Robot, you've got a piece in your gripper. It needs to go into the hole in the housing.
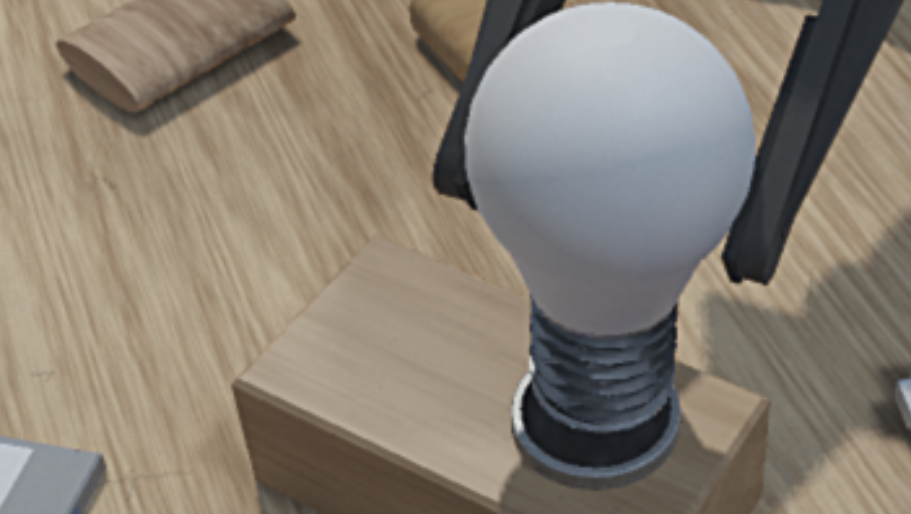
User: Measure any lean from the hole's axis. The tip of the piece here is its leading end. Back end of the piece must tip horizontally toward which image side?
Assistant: Left
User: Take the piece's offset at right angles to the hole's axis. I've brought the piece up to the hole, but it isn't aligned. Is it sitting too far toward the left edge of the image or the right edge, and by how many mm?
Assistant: The right edge, 1.1 mm
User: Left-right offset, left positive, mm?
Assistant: -1.1 mm
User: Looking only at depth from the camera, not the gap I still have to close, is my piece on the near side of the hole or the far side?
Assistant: It's on the far side.
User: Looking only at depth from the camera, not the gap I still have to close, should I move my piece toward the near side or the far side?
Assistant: Toward the near side.
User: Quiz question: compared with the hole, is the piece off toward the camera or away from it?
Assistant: Away from it
